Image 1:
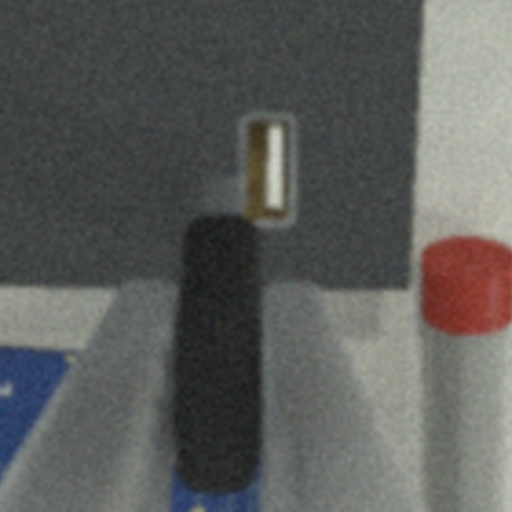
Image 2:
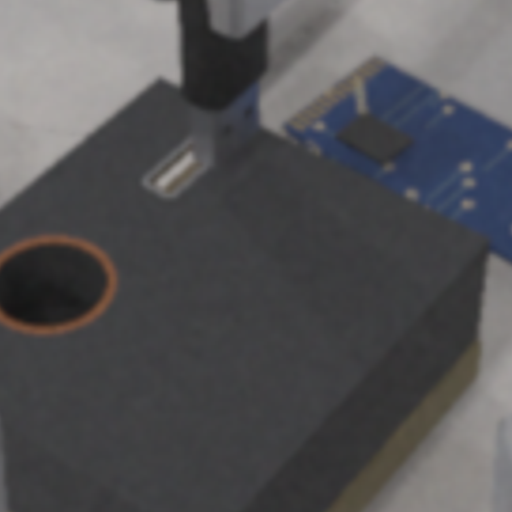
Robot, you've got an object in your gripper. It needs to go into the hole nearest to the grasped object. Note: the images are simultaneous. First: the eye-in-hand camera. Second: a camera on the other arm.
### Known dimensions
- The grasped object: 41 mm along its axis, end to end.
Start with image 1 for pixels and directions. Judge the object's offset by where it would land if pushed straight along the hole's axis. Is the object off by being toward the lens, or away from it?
Away from the lens, 5.0 mm.
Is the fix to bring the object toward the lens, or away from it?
Toward the lens, 5.0 mm.
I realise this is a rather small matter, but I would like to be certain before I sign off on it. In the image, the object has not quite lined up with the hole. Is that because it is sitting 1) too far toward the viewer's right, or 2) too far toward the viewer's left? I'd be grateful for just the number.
2
